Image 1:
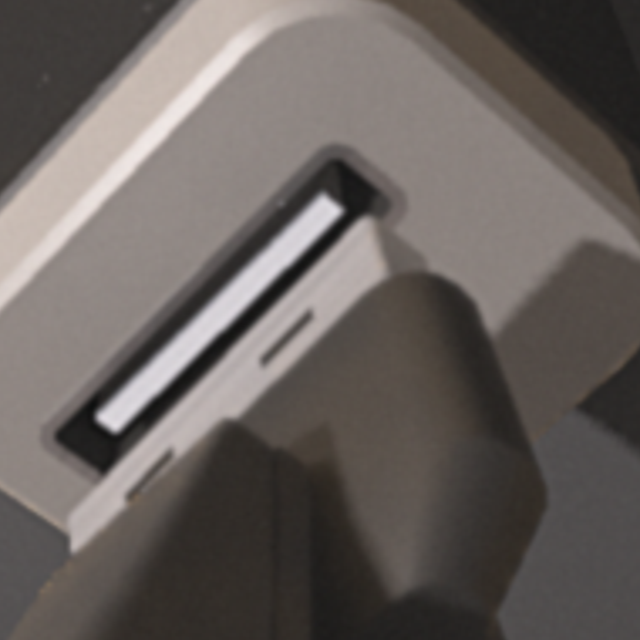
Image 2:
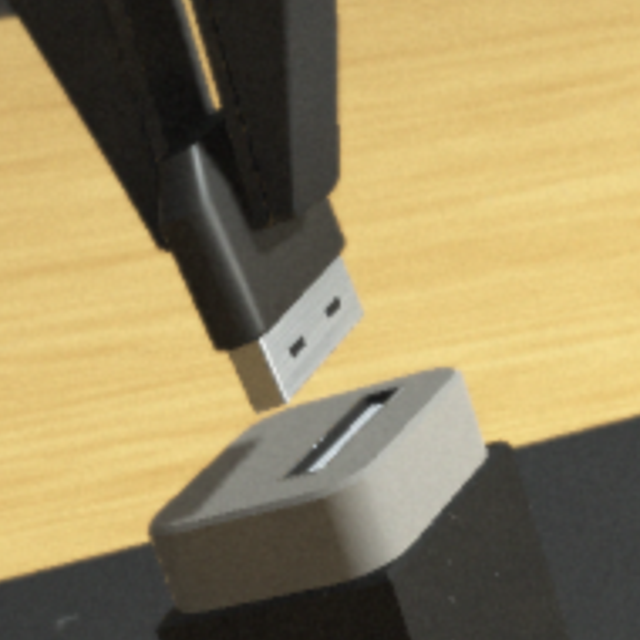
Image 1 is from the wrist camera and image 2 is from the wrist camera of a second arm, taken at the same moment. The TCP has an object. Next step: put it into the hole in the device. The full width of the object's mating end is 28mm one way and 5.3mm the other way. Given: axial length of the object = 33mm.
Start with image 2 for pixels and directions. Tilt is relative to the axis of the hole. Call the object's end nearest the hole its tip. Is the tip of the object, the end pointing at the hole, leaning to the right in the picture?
Yes

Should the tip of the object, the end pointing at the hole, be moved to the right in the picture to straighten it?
No

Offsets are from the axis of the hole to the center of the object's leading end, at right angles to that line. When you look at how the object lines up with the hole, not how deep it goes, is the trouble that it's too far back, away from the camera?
No

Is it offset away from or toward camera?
Toward

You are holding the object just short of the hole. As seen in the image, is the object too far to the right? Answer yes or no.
No

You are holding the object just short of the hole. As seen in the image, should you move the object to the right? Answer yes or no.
Yes

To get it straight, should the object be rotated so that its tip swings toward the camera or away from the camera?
Toward the camera

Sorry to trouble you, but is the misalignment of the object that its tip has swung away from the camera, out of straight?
Yes
